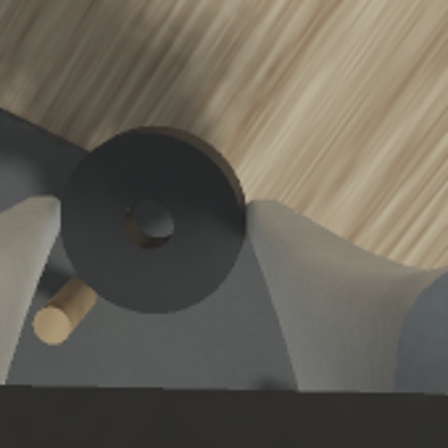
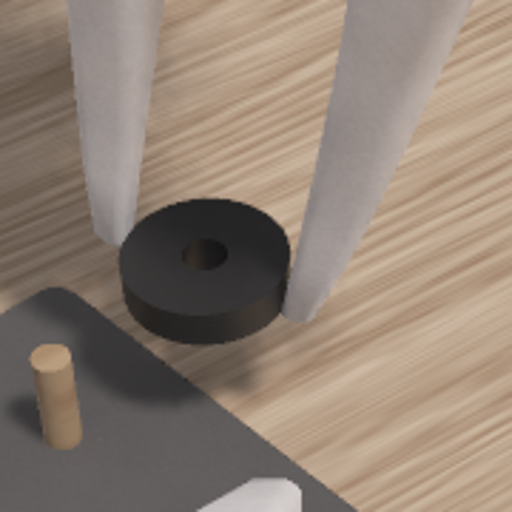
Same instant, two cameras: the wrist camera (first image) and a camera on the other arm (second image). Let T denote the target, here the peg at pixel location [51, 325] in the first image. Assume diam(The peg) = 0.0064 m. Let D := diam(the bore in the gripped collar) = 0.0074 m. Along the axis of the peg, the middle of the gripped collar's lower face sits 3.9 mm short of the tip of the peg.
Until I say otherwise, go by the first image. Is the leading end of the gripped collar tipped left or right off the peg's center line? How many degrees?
1° right
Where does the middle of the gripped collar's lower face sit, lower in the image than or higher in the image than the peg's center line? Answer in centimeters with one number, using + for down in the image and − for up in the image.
-2.07
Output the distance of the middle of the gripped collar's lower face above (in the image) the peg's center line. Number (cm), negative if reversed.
2.07
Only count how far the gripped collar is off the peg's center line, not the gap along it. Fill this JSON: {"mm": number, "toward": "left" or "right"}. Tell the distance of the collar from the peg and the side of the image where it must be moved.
{"mm": 18.4, "toward": "left"}
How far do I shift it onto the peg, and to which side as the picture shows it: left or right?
18.4 mm to the left
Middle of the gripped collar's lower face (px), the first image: (157, 214)
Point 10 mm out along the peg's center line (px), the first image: (33, 346)
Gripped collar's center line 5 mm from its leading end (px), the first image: (151, 222)
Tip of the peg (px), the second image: (50, 357)
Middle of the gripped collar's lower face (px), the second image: (208, 286)
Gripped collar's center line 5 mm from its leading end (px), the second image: (205, 263)
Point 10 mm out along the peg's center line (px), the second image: (42, 311)
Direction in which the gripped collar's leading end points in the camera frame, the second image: [0.00, 0.64, 0.77]
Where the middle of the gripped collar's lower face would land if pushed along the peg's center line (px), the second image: (209, 304)
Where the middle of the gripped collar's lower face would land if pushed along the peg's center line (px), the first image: (162, 208)
